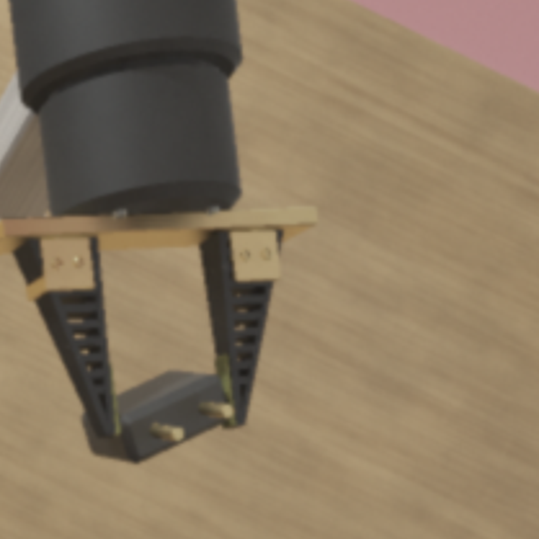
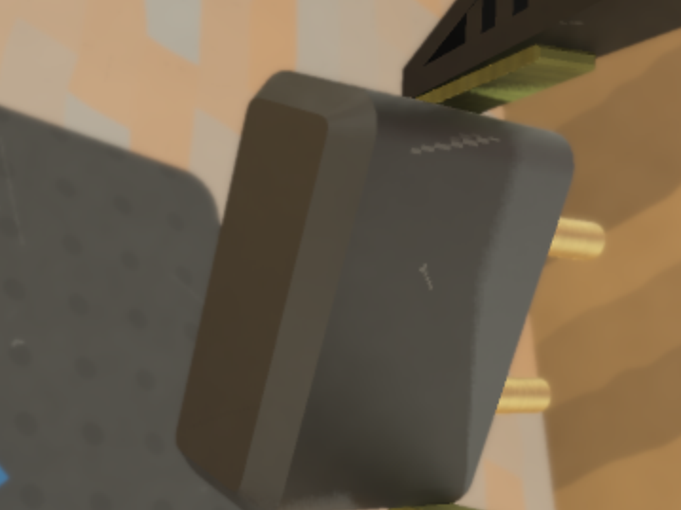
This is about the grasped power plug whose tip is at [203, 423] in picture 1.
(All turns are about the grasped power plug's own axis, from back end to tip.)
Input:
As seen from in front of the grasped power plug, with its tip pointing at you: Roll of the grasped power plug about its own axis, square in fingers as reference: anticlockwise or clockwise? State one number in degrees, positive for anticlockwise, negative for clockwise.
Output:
19.4

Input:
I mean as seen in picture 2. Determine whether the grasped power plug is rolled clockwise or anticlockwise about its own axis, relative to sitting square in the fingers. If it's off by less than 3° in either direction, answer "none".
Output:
Clockwise

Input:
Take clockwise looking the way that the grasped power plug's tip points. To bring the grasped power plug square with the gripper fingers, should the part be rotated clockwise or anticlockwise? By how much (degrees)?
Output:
Anticlockwise, 19.4°
